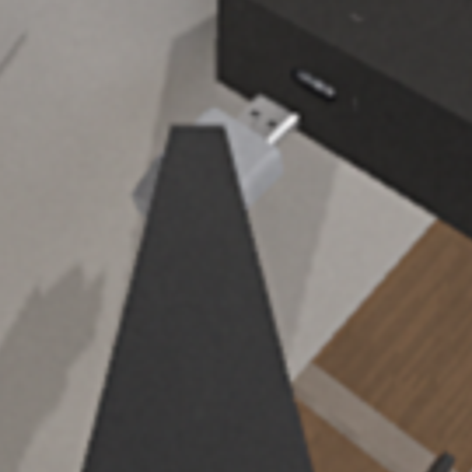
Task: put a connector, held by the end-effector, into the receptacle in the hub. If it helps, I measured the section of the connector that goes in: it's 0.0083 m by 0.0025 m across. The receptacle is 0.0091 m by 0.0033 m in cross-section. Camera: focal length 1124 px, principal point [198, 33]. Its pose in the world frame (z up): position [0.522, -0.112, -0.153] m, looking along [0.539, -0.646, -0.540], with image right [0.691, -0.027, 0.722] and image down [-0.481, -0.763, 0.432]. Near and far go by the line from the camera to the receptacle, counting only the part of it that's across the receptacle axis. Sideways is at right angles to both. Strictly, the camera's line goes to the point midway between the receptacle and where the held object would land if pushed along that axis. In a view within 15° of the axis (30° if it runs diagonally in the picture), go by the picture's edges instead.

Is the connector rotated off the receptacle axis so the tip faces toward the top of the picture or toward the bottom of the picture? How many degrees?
7 degrees up

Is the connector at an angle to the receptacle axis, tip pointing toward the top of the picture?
Yes

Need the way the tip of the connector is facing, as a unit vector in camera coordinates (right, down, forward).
[0.69, -0.60, 0.42]

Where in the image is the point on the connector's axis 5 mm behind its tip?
[256, 130]

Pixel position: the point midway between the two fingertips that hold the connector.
[198, 163]

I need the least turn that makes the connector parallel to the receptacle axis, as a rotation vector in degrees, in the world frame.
[0, 1, -14]

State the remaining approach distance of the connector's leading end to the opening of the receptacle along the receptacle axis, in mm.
8 mm

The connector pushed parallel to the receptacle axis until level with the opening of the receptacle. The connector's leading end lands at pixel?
[312, 85]

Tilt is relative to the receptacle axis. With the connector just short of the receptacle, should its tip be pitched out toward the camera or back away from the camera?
Back away from the camera

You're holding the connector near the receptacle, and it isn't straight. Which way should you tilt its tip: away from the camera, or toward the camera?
away

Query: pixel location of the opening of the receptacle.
[312, 86]

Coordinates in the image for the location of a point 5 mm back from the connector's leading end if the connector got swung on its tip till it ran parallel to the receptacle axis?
[257, 125]

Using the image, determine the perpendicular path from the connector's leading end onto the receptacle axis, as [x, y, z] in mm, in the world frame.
[0.0, 0.0, 0.0]
